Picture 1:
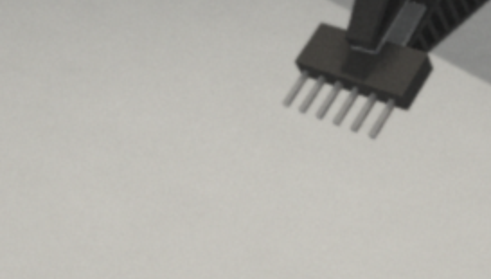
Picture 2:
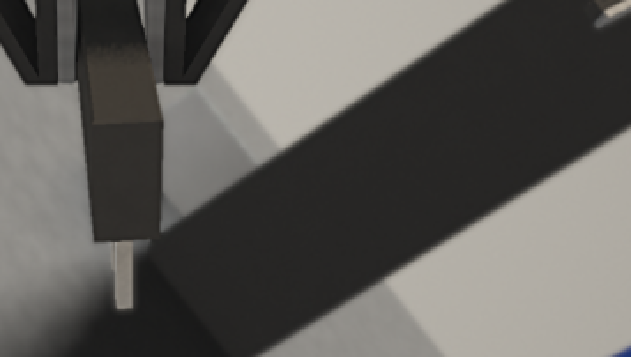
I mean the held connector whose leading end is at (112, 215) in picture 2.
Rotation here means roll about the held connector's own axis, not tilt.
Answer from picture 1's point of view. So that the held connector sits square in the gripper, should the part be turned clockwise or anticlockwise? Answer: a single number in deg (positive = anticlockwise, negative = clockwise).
5
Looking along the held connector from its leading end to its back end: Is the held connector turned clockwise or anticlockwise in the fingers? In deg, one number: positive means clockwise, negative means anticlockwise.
5
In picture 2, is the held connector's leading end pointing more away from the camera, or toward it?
away
